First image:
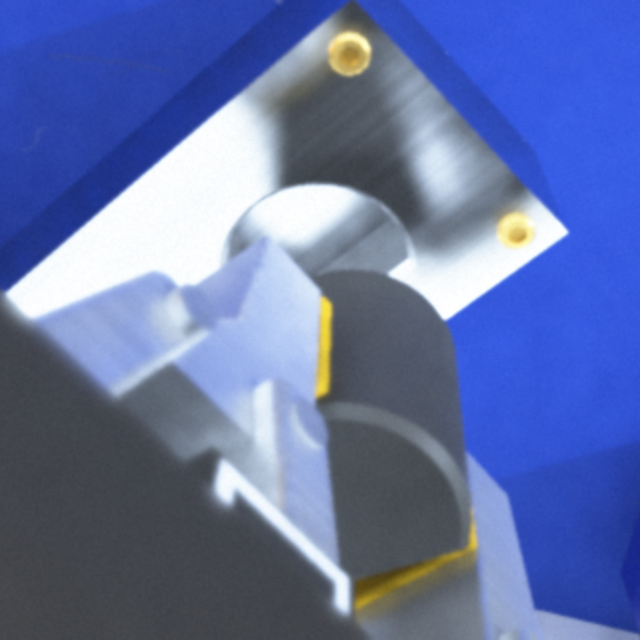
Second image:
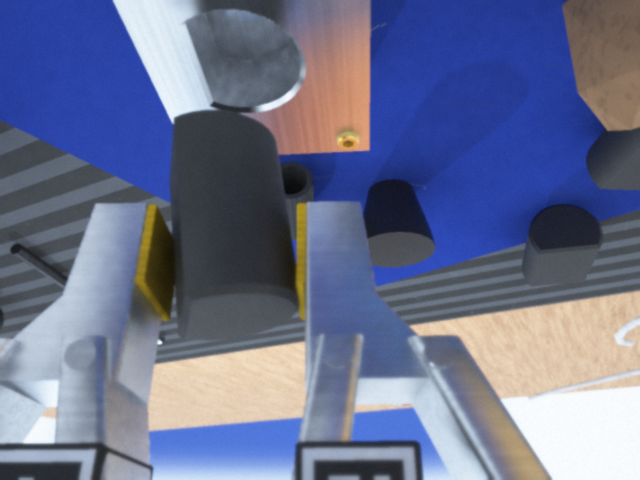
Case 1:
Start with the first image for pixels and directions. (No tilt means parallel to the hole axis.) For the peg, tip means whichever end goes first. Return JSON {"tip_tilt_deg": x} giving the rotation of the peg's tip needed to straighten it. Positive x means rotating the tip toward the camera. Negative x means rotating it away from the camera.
{"tip_tilt_deg": 9}
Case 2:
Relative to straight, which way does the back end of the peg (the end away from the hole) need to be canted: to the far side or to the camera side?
Far side
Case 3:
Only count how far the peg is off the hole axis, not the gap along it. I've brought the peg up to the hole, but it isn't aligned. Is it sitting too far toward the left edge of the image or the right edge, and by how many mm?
The right edge, 5.2 mm
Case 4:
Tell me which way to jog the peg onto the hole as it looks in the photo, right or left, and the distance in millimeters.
Left, 5.2 millimeters
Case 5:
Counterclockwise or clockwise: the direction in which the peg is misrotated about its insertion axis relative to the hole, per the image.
clockwise
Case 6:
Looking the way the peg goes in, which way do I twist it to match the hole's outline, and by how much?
Counterclockwise, 20°
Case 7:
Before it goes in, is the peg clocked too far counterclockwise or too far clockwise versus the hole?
clockwise
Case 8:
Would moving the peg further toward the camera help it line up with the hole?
Yes
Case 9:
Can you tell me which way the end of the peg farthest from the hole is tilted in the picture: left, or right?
Left
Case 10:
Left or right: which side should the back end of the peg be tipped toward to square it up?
Right
